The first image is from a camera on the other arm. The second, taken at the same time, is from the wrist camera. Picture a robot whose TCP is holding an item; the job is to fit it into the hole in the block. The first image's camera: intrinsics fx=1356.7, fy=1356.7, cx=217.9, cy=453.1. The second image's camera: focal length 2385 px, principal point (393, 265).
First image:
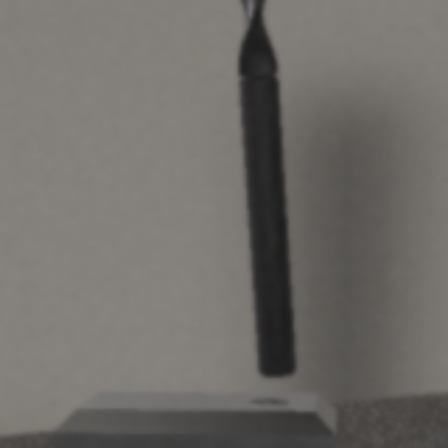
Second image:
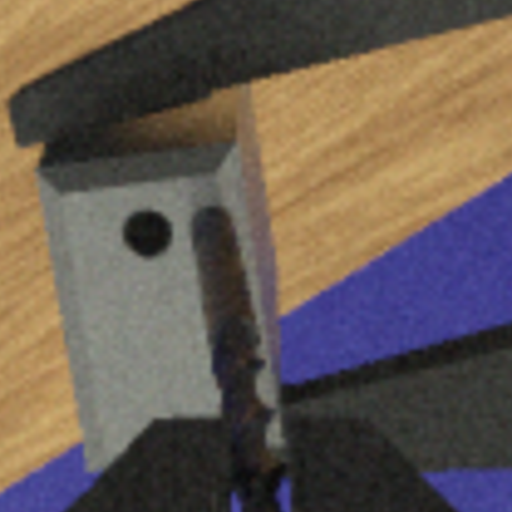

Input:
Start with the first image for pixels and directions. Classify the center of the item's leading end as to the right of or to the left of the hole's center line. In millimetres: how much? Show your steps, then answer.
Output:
Leading end at (277, 375), hole at (272, 401)
Gap along the axis ≈ 3.3 mm
Pushed straight in, it lands at (277, 409)
Its miss has a component of 5.1 px right
Scale that way ≈ 10.18 px/mm
Offset = 5.1 / 10.18 = 0.5 mm
So: Right, 0.5 mm

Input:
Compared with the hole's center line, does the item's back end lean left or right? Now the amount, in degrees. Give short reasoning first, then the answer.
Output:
Leading end at (277, 375)
30 mm back along its center line: (256, 49)
If it were straight, that would be at (279, 50)
The difference has a component of 22.2 px left
At about 10.95 px/mm, that's 22.2 / 10.95 = 2.0 mm
Its back end leans asin(2.0 / 30) = 4° that way, so its leading end points right
So: Left, 4°

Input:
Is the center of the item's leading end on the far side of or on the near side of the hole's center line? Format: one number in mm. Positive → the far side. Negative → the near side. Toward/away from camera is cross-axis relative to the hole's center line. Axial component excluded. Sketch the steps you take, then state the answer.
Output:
The first image: leading end at (277, 375), hole at (272, 401)
The second image: leading end at (211, 226), hole at (147, 234)
Let g be the gap along the axis, d the offset away from the first image's camera, and s the offset to the right in the first image
s ≈ 0.5 mm
In the first image it looks 2.5 mm out along the axis: 0.99 g + 0.13 d = 2.5
In the second image it looks 5.0 mm across the axis (right is positive): -0.93 d - 0.37 s = 5.0
Solving: g = 3.3 mm, d = -5.6 mm
So: -5.6

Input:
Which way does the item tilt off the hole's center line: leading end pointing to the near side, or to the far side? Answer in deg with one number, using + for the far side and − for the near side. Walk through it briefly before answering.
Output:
Leading end at (277, 375)
30 mm back along its center line: (256, 49)
If it were straight, that would be at (279, 50)
The difference has a component of 2.6 px to the near side
At about 1.31 px/mm, that's 2.6 / 1.31 = 2.0 mm
Its back end leans asin(2.0 / 30) = 4° that way, so its leading end points to the far side
So: +4
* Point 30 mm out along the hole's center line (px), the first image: (273, 93)
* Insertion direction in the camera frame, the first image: [0.00, 0.98, 0.17]
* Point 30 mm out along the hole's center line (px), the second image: (128, 339)
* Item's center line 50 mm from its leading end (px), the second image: (258, 464)
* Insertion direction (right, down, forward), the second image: [-0.05, -0.26, 0.96]
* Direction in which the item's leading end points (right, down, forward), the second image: [-0.13, -0.31, 0.94]
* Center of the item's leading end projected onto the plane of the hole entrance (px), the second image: (212, 216)

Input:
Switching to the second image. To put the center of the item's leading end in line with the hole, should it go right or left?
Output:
Left

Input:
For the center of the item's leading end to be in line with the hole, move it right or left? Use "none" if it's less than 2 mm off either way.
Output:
Left

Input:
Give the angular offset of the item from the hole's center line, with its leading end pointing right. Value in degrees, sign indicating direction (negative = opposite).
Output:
-4

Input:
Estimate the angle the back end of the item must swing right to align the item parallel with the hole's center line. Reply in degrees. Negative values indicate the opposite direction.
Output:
-4
